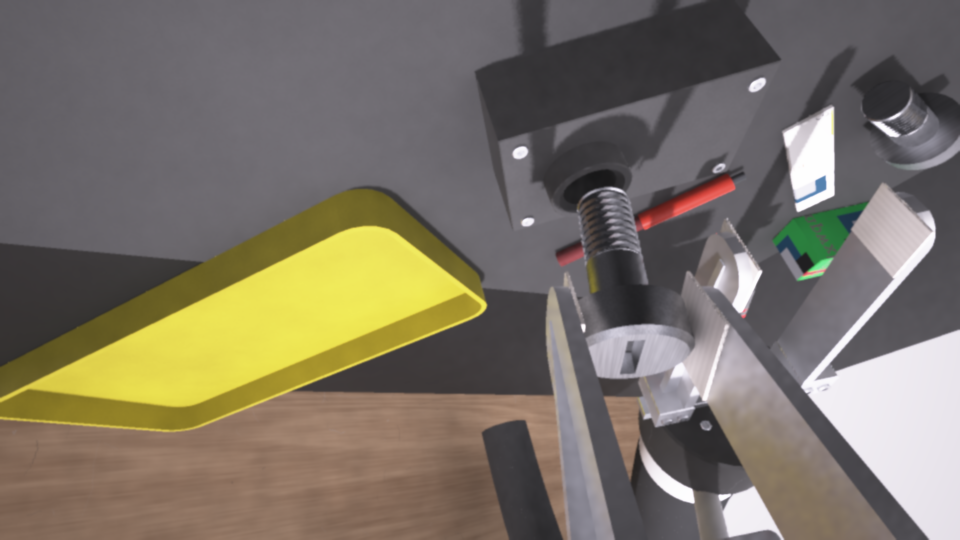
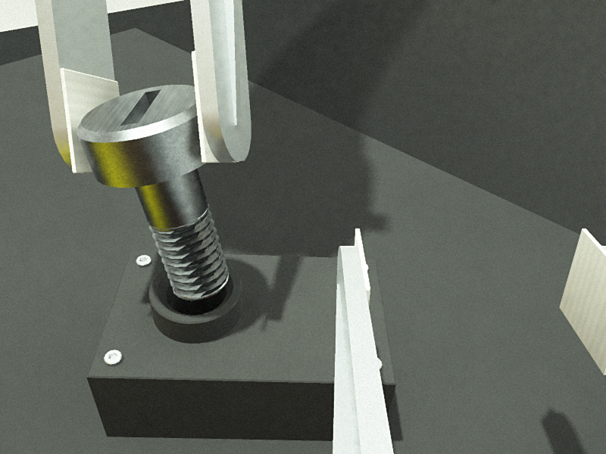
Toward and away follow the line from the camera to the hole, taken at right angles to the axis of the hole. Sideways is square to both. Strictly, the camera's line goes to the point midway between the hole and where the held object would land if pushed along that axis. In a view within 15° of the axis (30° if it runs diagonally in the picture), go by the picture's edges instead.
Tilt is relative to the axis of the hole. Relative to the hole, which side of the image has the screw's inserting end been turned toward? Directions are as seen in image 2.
Right
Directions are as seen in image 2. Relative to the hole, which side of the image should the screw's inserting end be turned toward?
Left
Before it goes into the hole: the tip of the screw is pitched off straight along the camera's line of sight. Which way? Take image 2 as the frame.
Toward the lens
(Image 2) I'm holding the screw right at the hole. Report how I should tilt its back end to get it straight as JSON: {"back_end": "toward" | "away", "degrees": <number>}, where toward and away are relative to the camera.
{"back_end": "toward", "degrees": 10}
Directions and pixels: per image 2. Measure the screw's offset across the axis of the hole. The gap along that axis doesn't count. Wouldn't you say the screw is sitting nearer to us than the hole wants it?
Yes
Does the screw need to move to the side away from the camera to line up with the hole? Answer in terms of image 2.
Yes
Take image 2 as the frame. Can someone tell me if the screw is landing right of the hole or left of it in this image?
It's landing right of it.
